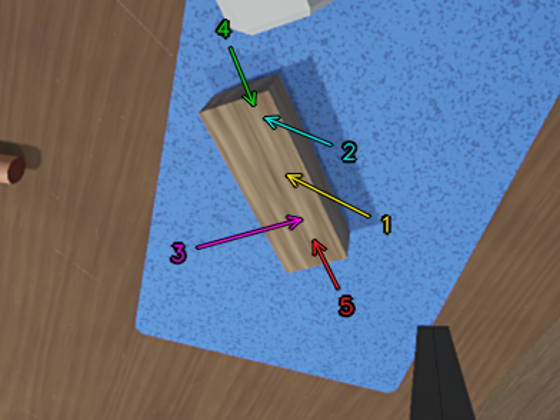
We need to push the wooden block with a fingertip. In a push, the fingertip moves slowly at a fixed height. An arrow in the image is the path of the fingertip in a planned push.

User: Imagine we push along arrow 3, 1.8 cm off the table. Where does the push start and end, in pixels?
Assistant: From (197, 247) to (300, 219)

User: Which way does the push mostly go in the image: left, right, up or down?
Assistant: right

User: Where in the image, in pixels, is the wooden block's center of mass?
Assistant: (282, 179)

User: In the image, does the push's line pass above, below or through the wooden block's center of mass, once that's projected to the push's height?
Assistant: Below it

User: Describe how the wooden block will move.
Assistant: It slides, and turns counterclockwise by about 25° (seen from above).
